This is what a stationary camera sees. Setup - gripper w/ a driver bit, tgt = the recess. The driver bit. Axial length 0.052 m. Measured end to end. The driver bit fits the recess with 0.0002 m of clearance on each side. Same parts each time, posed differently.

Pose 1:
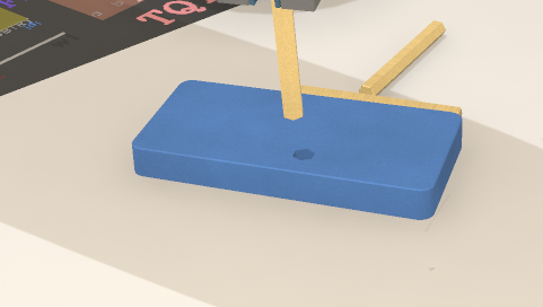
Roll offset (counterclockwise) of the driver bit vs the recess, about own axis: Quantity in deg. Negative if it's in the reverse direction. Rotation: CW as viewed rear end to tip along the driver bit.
+16

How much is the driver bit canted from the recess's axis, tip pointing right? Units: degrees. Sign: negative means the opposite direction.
+3
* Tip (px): (293, 114)
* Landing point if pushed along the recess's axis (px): (295, 151)

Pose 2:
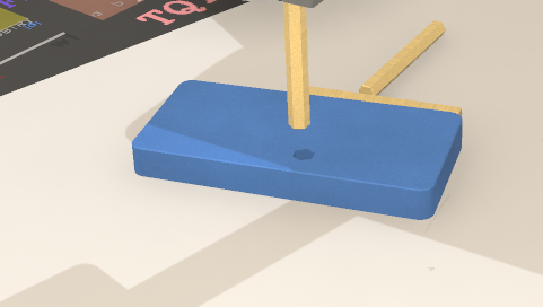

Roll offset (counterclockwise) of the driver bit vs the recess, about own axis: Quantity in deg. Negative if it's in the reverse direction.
-14

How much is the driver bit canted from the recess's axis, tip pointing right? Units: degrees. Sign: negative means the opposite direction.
0
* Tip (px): (299, 125)
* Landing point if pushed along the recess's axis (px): (300, 152)

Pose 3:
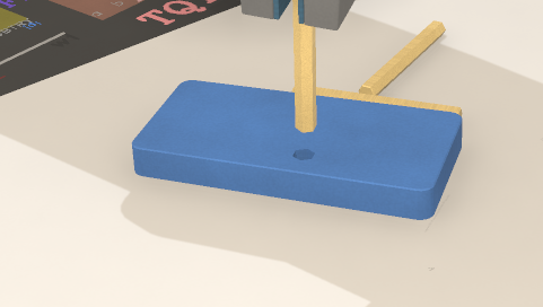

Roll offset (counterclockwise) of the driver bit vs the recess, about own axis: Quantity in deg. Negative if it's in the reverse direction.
-2

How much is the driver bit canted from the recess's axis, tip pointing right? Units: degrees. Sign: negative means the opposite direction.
-1
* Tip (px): (306, 127)
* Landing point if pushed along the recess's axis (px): (306, 148)

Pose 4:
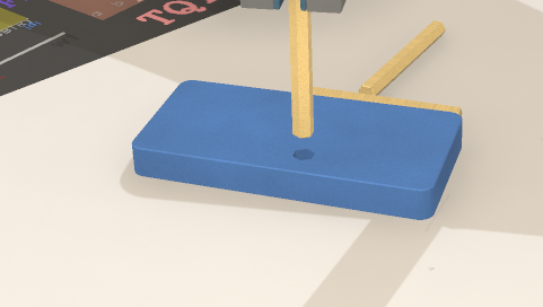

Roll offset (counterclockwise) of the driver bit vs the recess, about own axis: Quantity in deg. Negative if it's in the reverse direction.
0

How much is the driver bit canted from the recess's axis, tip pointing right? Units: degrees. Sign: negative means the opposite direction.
-1
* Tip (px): (303, 133)
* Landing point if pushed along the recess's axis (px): (304, 154)

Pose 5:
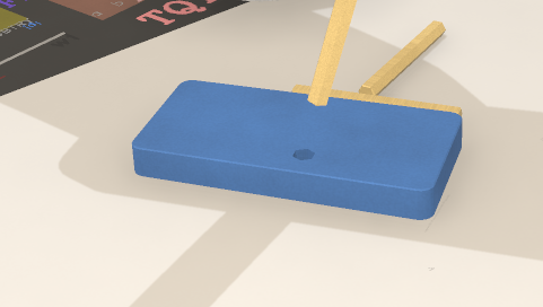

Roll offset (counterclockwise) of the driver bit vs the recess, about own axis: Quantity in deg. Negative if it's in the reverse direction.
+11

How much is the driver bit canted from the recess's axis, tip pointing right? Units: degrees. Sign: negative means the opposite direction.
-15
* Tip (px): (317, 100)
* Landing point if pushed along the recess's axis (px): (319, 168)

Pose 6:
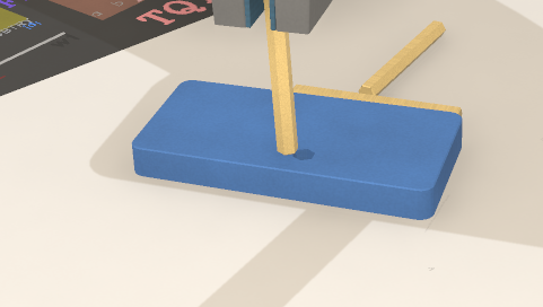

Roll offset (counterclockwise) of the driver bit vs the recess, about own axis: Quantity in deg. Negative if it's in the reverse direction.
0

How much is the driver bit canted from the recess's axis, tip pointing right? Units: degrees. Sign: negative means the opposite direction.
+2
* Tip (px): (287, 150)
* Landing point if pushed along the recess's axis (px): (287, 152)

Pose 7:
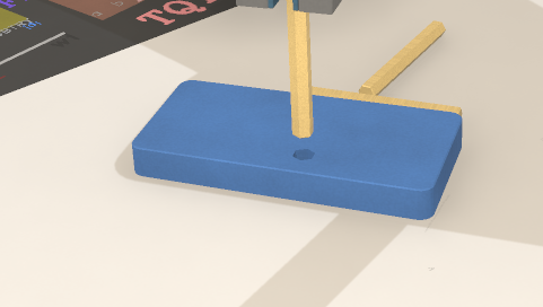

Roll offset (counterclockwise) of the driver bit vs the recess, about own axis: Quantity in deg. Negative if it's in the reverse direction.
0

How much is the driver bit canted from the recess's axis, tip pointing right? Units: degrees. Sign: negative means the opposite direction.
0
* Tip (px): (302, 133)
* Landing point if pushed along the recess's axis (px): (303, 154)

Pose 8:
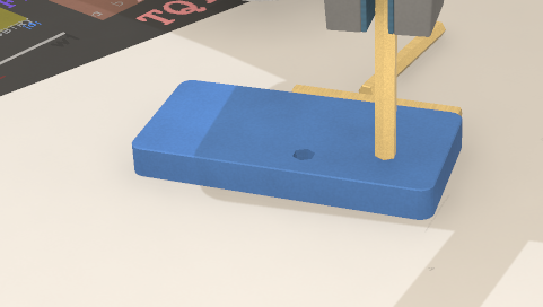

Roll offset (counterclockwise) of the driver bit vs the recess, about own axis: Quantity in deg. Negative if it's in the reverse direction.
+3

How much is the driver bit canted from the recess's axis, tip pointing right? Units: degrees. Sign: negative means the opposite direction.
-1
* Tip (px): (385, 155)
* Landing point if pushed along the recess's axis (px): (385, 164)
